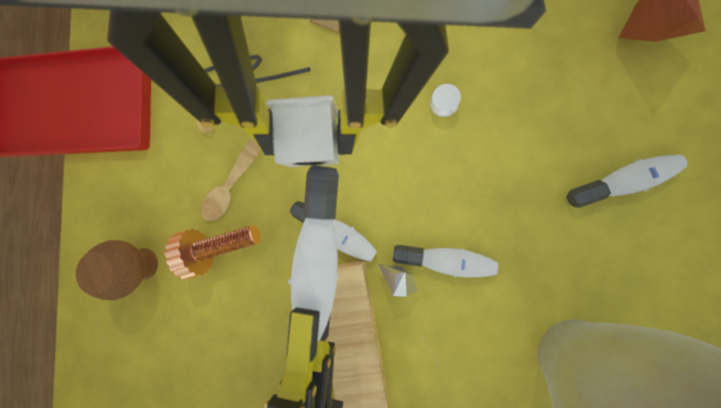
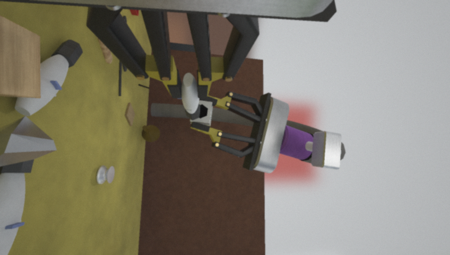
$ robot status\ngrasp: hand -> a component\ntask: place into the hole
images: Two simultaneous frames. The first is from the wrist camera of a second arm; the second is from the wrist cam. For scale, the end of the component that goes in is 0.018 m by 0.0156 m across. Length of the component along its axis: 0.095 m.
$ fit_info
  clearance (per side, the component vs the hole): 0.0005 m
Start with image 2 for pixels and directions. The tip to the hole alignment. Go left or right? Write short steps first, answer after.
Tip at (193, 114), hole at (201, 111)
Gap along the axis ≈ 1.5 mm
Pushed straight in, it lands at (193, 114)
Its miss has a component of 7.5 px left
Scale that way ≈ 0.79 px/mm
Offset = 7.5 / 0.79 = 9.5 mm
=> right
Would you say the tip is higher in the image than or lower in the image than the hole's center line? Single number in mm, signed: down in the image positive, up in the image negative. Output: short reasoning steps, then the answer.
Tip at (193, 114), hole at (201, 111)
Gap along the axis ≈ 1.5 mm
Pushed straight in, it lands at (193, 114)
Its miss has a component of 3.3 px down in the image
Scale that way ≈ 0.77 px/mm
Offset = 3.3 / 0.77 = 4.3 mm
=> +4.3
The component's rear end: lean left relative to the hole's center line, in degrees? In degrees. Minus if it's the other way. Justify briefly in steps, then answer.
Tip at (193, 114)
50 mm back along its center line: (191, 100)
If it were straight, that would be at (189, 107)
The difference has a component of 2.0 px right
At about 1.01 px/mm, that's 2.0 / 1.01 = 2.0 mm
Its rear end leans asin(2.0 / 50) = 2° that way, so its tip points left
=> -2
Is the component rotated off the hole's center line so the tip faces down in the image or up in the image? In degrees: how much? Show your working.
Tip at (193, 114)
50 mm back along its center line: (191, 100)
If it were straight, that would be at (189, 107)
The difference has a component of 7.0 px up in the image
At about 0.99 px/mm, that's 7.0 / 0.99 = 7.1 mm
Its rear end leans asin(7.1 / 50) = 8° that way, so its tip points down in the image
=> 8° down
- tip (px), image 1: (323, 167)
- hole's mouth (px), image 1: (309, 163)
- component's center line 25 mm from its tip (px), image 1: (319, 212)
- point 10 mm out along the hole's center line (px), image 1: (311, 182)
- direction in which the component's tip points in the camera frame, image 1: [0.09, -1.00, -0.03]
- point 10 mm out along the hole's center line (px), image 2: (200, 110)
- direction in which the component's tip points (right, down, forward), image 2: [-0.13, 0.20, 0.97]
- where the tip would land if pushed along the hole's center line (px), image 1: (323, 164)
